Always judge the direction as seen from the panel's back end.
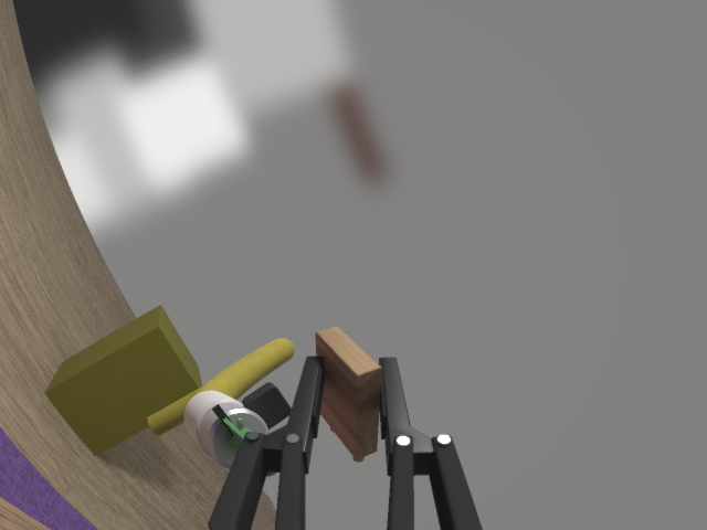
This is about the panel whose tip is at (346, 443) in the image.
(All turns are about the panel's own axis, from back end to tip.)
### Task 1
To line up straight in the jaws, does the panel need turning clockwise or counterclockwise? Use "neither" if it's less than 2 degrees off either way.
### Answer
Clockwise
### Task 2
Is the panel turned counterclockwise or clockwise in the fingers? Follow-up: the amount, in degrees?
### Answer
Counterclockwise, 30.8 degrees
